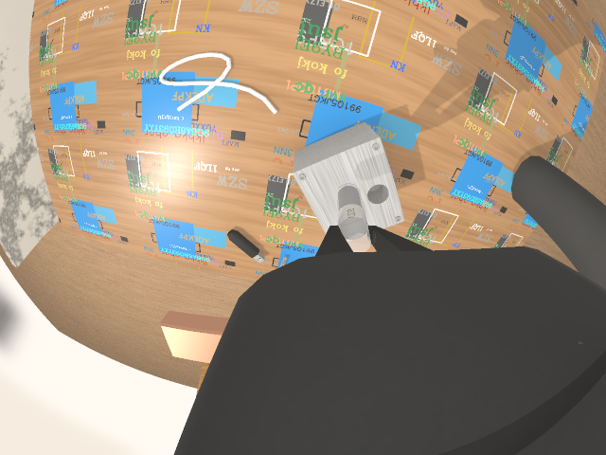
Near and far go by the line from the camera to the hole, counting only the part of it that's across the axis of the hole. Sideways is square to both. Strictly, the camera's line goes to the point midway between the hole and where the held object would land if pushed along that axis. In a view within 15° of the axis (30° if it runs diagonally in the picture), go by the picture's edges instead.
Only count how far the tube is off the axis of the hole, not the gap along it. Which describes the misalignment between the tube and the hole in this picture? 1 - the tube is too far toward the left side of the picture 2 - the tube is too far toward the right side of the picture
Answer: 1

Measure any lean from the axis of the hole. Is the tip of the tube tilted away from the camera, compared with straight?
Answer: No

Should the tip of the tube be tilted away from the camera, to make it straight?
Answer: Yes

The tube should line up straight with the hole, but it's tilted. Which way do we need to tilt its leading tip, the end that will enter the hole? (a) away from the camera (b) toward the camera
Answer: a

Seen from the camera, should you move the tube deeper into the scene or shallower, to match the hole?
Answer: Deeper

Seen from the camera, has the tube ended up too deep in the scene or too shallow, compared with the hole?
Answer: Too shallow

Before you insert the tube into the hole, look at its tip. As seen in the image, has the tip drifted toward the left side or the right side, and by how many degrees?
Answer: The right side, 5.0 degrees
